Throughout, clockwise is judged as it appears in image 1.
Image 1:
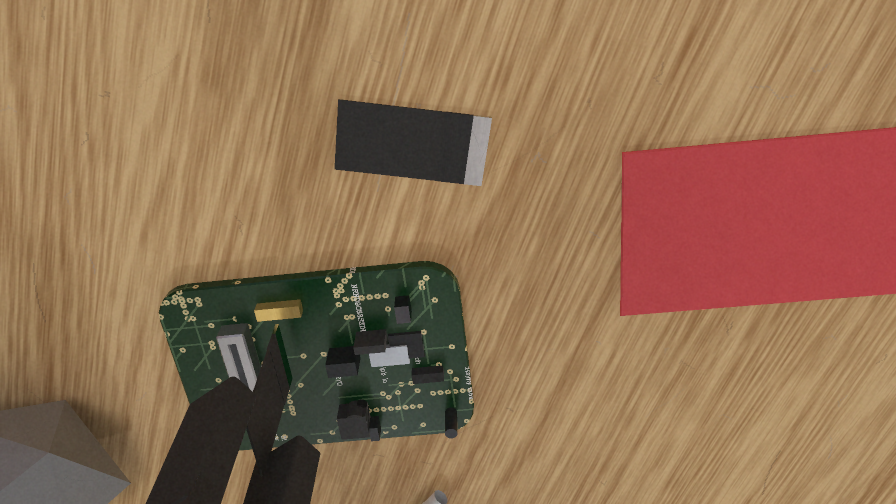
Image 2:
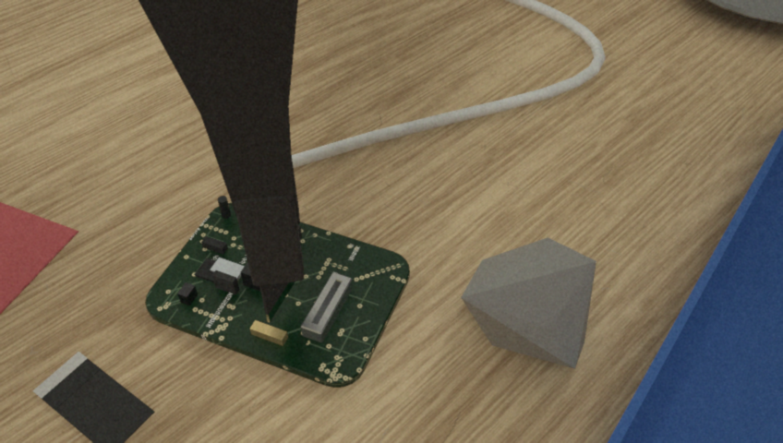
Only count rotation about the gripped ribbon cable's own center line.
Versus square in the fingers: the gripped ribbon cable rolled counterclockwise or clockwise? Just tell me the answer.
Clockwise
